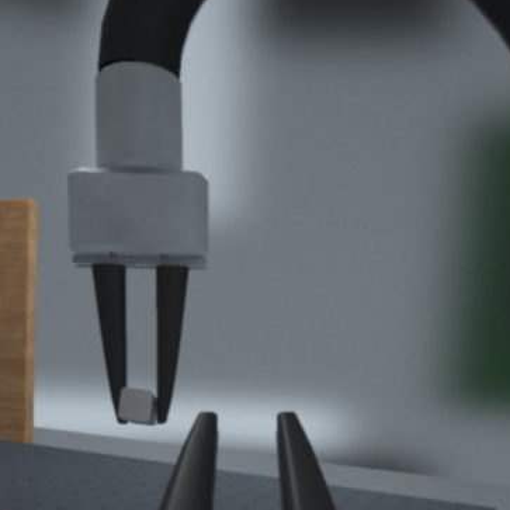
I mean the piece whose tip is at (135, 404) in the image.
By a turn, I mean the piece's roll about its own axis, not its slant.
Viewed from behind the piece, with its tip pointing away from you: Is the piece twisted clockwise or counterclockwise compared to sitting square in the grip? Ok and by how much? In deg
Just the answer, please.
7° counterclockwise
